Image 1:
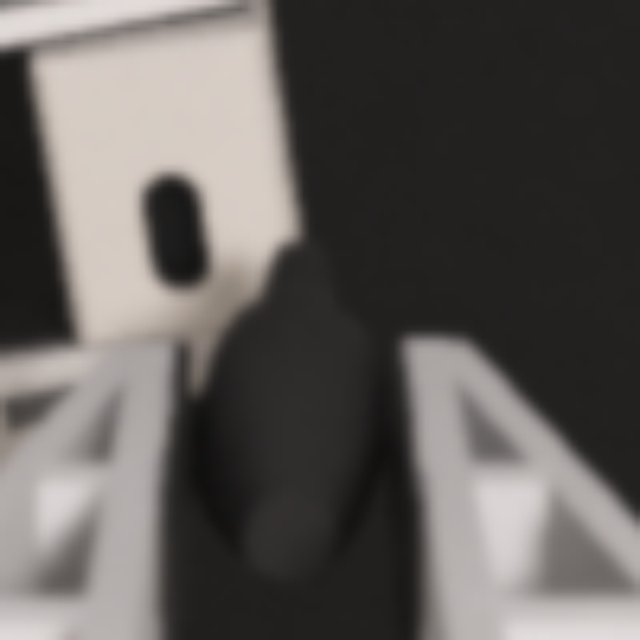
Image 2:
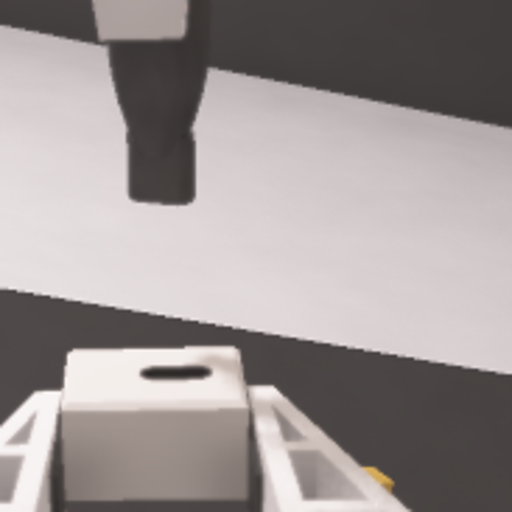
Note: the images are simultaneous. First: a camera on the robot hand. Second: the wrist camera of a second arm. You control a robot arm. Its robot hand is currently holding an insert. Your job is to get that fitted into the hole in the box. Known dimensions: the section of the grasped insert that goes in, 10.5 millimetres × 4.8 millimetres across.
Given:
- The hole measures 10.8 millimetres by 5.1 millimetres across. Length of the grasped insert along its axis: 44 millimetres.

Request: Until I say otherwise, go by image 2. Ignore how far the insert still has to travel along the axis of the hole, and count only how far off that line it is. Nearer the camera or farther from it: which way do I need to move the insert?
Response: Nearer the camera.
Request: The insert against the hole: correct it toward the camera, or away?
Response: toward the camera
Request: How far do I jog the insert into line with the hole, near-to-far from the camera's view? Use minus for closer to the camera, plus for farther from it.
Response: -10.1 mm
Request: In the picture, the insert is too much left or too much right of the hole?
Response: Too much left
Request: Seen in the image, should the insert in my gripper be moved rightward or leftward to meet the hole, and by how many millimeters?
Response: Rightward, 1.8 mm
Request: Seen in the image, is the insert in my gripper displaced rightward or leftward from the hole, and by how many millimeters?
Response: Leftward, 1.8 mm
